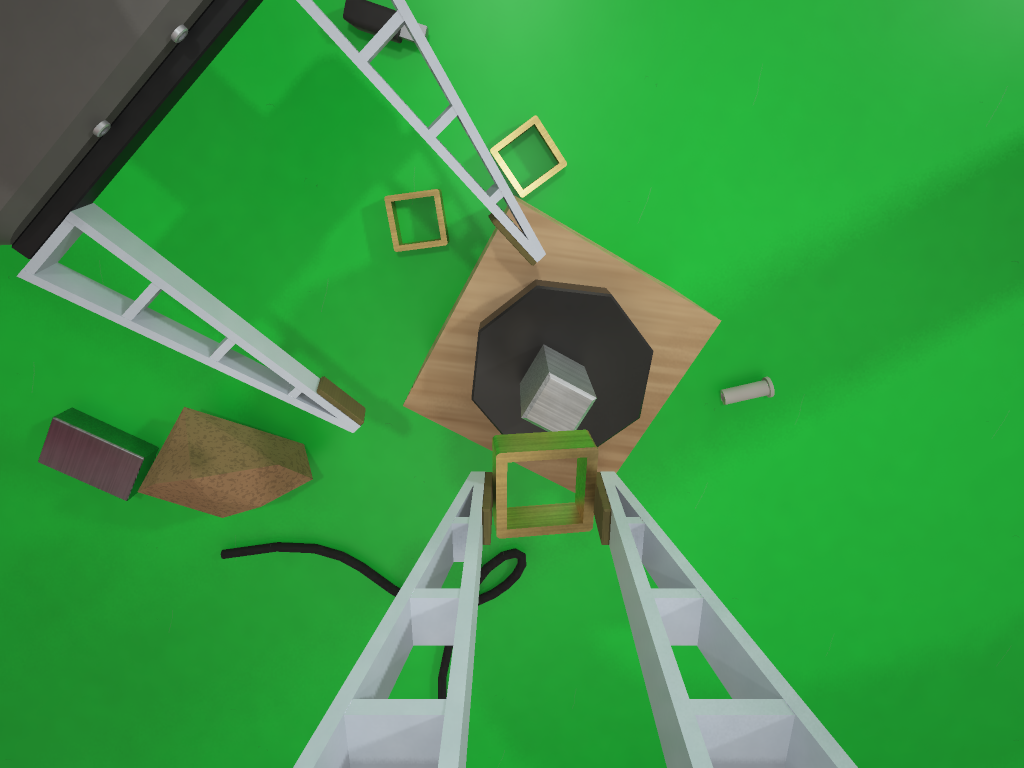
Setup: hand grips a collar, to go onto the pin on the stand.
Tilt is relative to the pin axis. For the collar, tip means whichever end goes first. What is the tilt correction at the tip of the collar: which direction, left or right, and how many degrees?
Right, 7°
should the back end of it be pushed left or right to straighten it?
left
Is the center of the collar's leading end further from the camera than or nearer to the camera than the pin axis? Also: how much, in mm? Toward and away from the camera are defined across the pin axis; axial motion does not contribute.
further, 7 mm
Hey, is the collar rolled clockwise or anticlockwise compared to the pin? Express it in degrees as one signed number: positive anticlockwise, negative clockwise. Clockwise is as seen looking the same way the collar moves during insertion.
29
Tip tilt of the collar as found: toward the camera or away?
As found, the tip is tilted 6° toward the camera.
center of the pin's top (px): (559, 409)
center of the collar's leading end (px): (539, 473)
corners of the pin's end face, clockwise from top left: (550, 378), (592, 400), (567, 439), (526, 417)
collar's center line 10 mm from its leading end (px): (546, 492)
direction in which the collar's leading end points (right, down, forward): [-0.13, -0.39, 0.91]
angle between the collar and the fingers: 9°
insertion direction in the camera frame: [0.00, -0.31, 0.95]
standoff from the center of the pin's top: 31 mm
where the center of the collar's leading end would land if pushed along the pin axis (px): (535, 431)
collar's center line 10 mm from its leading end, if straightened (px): (541, 490)
